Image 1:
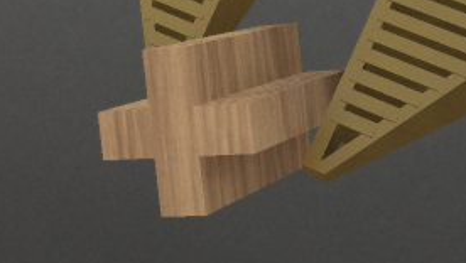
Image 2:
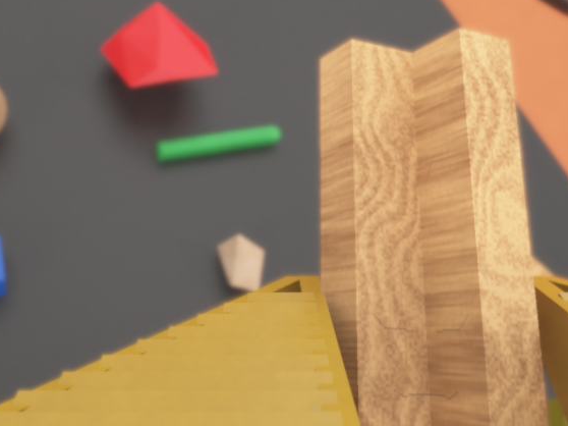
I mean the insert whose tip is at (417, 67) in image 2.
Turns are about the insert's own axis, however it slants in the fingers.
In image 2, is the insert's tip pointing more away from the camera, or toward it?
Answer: away
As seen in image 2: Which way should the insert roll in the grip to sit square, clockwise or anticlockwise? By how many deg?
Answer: 26.1 degrees anticlockwise
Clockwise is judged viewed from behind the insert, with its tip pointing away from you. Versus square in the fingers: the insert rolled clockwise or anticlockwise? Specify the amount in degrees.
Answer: 26.1 degrees clockwise
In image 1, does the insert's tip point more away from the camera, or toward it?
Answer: toward
